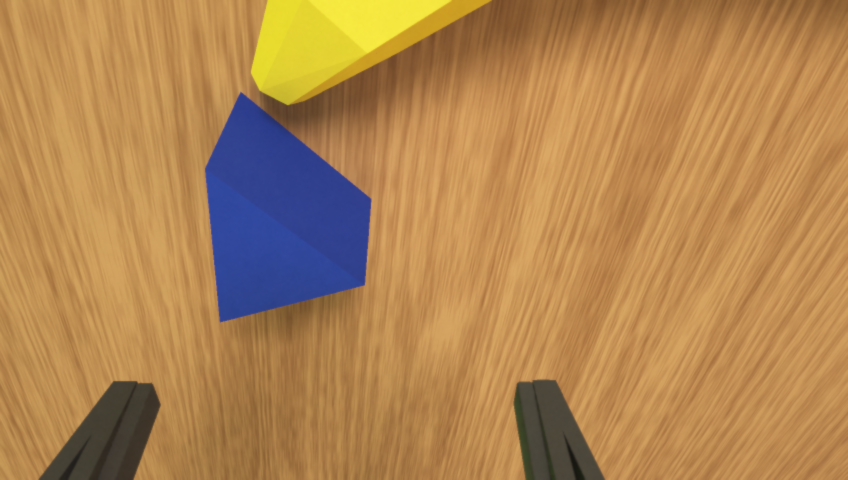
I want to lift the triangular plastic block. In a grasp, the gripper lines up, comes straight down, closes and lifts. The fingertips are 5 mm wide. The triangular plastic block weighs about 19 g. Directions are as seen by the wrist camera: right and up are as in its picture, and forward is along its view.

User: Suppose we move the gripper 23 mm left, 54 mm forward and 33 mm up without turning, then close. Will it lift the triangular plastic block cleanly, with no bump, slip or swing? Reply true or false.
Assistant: true
